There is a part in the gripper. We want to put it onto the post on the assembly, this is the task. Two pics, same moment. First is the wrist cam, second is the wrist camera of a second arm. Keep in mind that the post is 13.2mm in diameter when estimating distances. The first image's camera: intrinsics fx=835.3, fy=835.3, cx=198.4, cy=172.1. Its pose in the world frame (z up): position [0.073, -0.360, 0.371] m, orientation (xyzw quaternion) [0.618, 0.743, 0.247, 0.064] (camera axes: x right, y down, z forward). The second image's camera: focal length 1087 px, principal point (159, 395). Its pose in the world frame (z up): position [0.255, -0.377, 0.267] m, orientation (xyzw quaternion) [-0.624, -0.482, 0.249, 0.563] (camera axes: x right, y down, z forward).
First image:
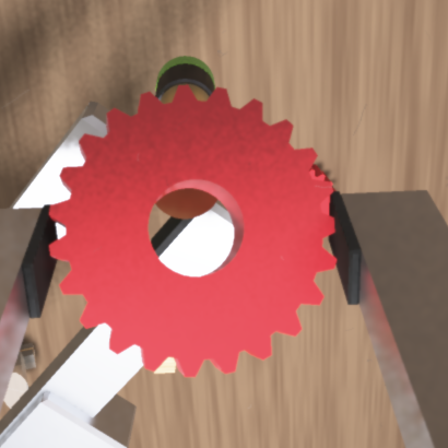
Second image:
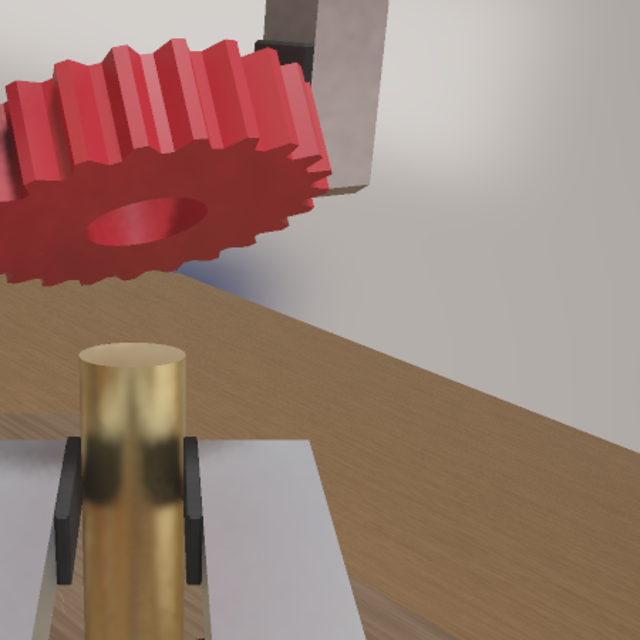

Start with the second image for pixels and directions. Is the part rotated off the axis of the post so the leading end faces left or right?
right
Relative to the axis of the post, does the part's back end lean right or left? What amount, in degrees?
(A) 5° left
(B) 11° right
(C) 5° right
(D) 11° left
D
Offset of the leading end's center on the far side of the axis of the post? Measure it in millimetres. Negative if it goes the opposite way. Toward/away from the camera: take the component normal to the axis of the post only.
-1
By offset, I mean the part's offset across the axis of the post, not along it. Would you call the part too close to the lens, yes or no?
Yes
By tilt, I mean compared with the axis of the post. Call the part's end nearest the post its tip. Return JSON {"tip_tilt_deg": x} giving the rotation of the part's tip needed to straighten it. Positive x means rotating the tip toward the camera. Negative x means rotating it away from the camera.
{"tip_tilt_deg": -26}
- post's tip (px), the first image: (185, 185)
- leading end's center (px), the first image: (189, 232)
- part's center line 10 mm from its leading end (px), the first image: (195, 227)
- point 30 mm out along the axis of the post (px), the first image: (184, 256)
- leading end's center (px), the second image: (146, 222)
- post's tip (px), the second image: (132, 354)
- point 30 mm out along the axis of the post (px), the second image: (130, 103)
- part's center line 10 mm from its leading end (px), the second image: (129, 144)
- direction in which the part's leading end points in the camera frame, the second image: [0.20, 0.96, -0.17]
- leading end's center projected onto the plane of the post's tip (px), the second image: (147, 356)
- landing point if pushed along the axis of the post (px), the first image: (189, 196)
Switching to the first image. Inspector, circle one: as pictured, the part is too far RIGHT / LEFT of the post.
Right
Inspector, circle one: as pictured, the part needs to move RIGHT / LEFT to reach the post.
Left
